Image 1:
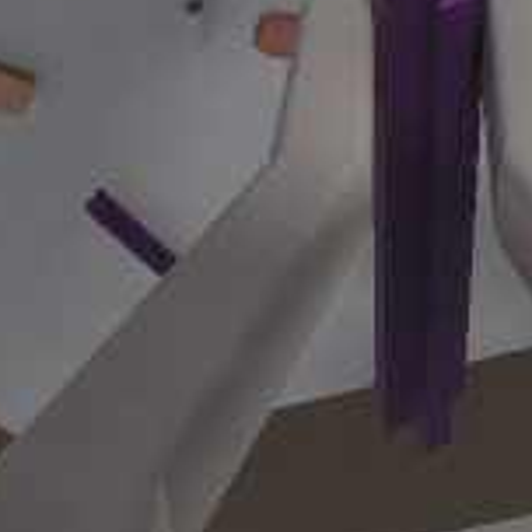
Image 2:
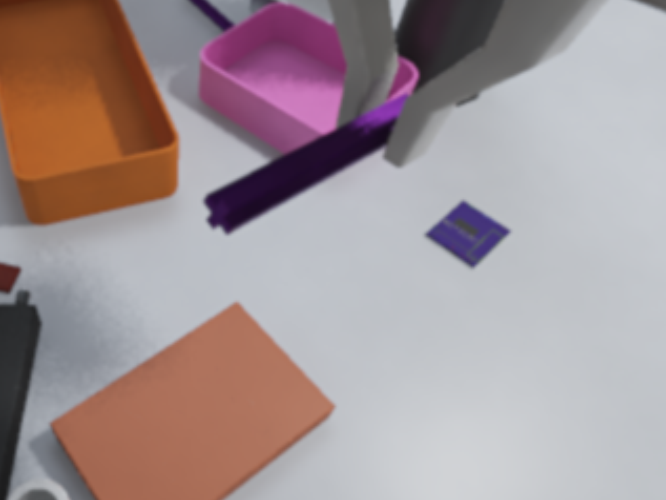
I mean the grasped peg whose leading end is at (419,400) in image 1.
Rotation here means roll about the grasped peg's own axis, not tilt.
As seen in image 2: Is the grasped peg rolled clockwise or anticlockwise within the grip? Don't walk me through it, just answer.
clockwise

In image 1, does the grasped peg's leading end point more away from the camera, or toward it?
away
